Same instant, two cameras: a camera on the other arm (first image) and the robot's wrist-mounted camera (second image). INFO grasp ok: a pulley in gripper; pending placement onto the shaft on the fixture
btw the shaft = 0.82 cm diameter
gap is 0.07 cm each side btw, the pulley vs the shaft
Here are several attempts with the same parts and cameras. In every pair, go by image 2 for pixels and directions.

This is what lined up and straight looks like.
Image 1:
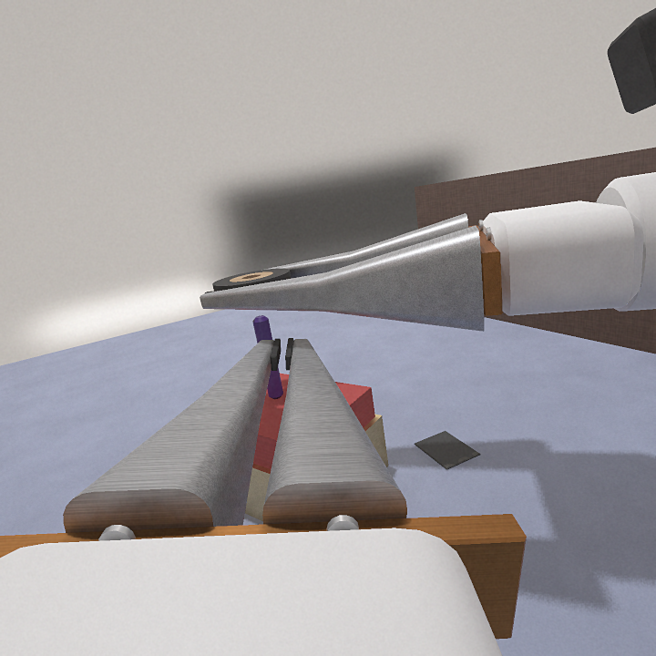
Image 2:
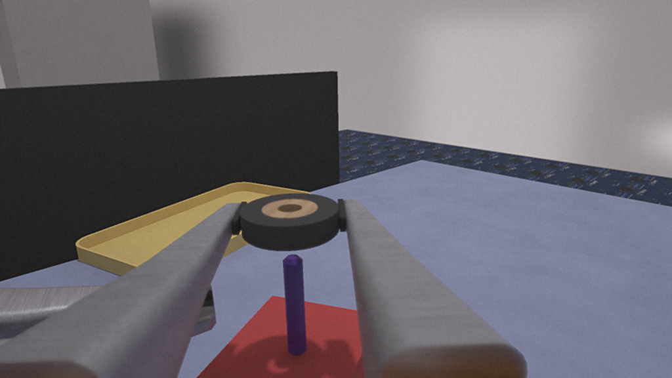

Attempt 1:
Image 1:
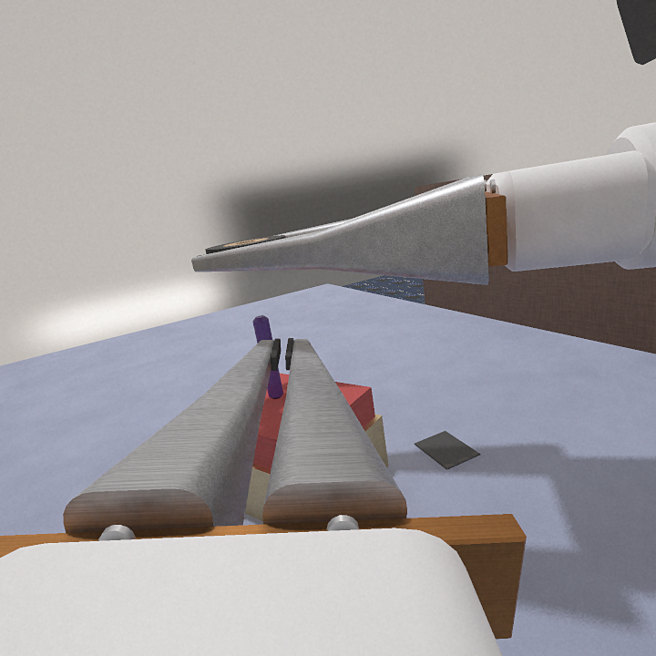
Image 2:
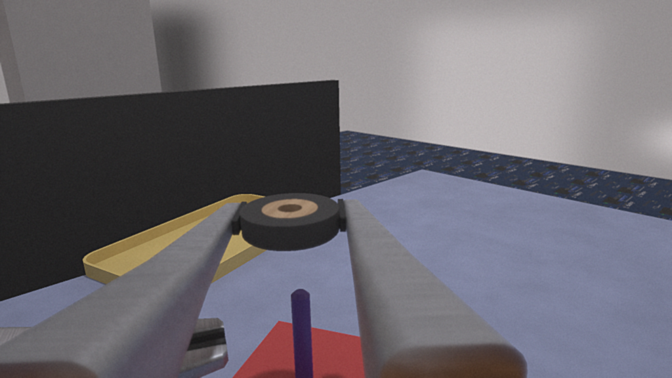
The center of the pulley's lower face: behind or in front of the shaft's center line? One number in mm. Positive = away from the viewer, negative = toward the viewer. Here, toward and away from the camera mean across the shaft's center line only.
-2

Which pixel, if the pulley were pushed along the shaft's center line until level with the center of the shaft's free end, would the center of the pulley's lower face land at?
(294, 294)

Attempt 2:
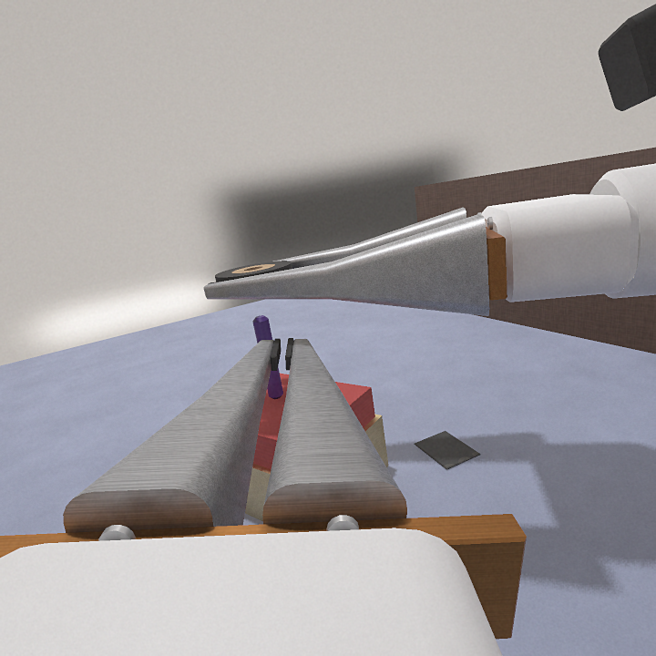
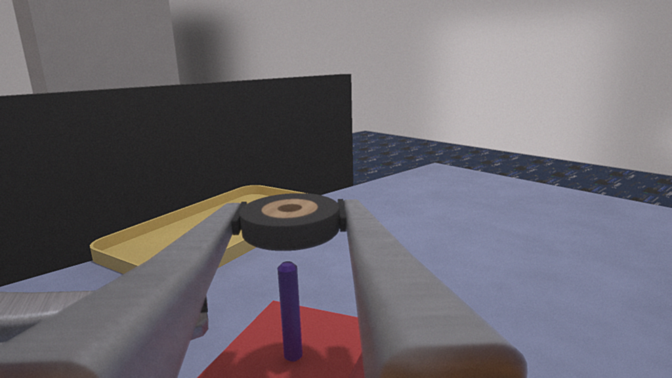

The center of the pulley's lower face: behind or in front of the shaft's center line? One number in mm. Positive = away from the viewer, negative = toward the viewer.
-1

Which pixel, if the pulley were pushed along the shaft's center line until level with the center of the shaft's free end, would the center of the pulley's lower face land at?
(293, 264)
